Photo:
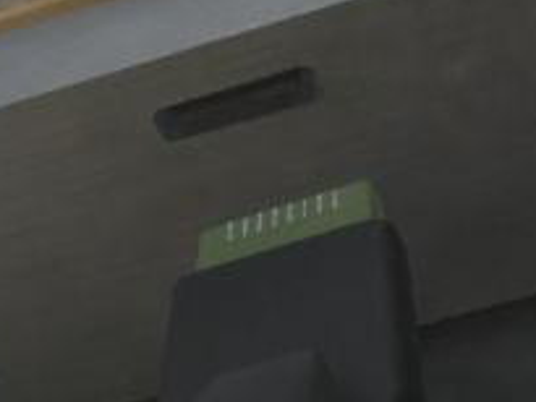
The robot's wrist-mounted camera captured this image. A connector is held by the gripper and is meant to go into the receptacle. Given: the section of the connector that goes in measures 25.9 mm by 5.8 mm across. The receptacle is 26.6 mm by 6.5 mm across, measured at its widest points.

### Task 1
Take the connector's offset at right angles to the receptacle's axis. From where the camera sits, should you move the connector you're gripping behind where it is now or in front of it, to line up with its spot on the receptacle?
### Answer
In front
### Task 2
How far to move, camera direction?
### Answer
3.8 mm toward the camera.
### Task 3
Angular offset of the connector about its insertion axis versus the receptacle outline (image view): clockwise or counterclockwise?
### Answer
counterclockwise
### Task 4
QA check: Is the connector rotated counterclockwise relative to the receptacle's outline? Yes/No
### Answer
Yes
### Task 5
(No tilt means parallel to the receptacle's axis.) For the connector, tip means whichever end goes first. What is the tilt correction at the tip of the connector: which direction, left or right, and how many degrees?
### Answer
Right, 1.6°
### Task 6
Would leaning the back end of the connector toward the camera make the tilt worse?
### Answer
No
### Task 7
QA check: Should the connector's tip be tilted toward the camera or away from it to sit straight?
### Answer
The tip should be tilted 5.3° away from the camera.
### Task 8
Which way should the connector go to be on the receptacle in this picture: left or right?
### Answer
left
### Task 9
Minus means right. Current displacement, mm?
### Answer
-9.6 mm
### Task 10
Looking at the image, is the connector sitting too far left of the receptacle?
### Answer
No
